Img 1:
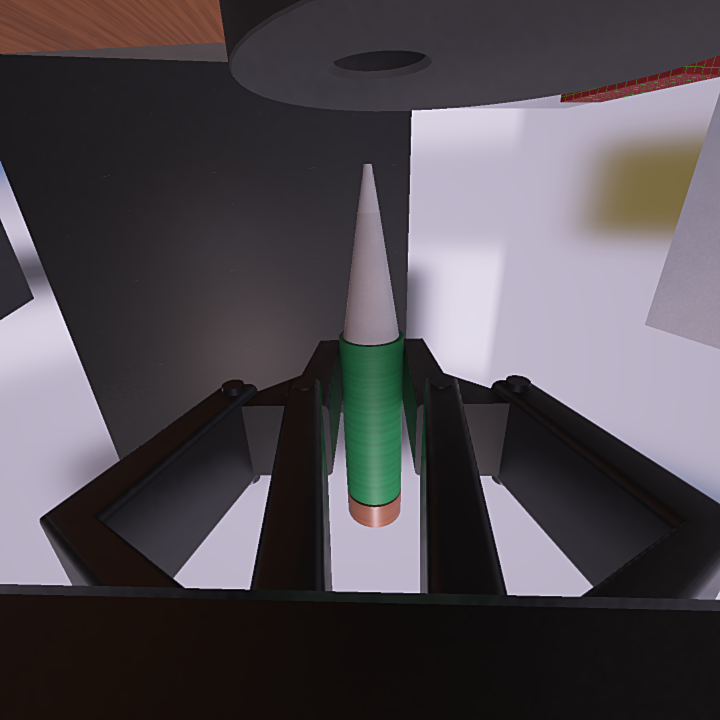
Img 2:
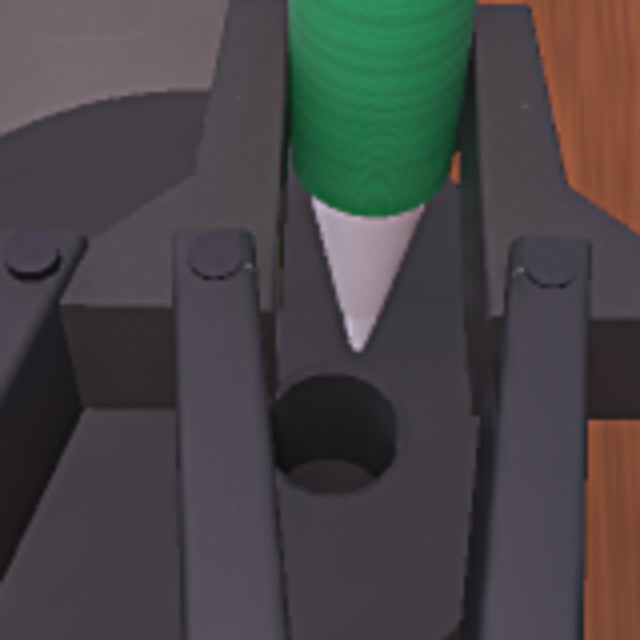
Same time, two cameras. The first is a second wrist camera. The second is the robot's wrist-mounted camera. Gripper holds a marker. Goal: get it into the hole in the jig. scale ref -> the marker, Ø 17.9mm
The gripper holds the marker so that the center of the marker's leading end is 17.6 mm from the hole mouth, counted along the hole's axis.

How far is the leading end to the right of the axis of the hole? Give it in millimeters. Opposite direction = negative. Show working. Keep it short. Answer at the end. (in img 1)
Leading end at (367, 164), hole at (379, 66)
Gap along the axis ≈ 17.6 mm
Pushed straight in, it lands at (365, 70)
Its miss has a component of 13.3 px left
Scale that way ≈ 4.81 px/mm
Offset = 13.3 / 4.81 = 2.8 mm
So: -2.8
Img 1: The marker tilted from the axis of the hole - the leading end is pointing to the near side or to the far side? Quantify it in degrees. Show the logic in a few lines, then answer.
Leading end at (367, 164)
50 mm back along its center line: (371, 360)
If it were straight, that would be at (371, 357)
The difference has a component of 3.6 px to the near side
At about 1.52 px/mm, that's 3.6 / 1.52 = 2.4 mm
Its rear end leans asin(2.4 / 50) = 3° that way, so its leading end points to the far side
So: 3 degrees to the far side
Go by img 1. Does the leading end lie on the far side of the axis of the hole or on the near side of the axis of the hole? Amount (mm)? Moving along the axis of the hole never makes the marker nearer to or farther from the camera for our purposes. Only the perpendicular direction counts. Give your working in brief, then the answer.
Img 1: leading end at (367, 164), hole at (379, 66)
Img 2: leading end at (358, 343), hole at (333, 427)
Let g be the gap along the axis, d the offset away from img 1's camera, and s the offset to the right in img 1
s ≈ -2.8 mm
In img 1 it looks 17.7 mm out along the axis: 0.98 g + 0.21 d = 17.7
In img 2 it looks 10.9 mm out along the axis: 0.49 g + 0.87 d - 0.04 s = 10.9
Solving: g = 17.5 mm, d = 2.5 mm
So: 2.5 mm to the far side
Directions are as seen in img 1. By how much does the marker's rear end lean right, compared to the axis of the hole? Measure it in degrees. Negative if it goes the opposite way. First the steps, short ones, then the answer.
Leading end at (367, 164)
50 mm back along its center line: (371, 360)
If it were straight, that would be at (371, 357)
The difference has a component of 0.3 px right
At about 3.47 px/mm, that's 0.3 / 3.47 = 0.1 mm
Its rear end leans asin(0.1 / 50) = 0° that way
So: 0
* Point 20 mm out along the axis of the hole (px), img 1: (379, 175)
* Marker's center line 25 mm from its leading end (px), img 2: (365, 237)
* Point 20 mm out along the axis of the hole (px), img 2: (337, 350)
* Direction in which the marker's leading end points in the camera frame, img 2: [-0.05, 0.60, 0.80]
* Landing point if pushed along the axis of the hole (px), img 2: (353, 411)
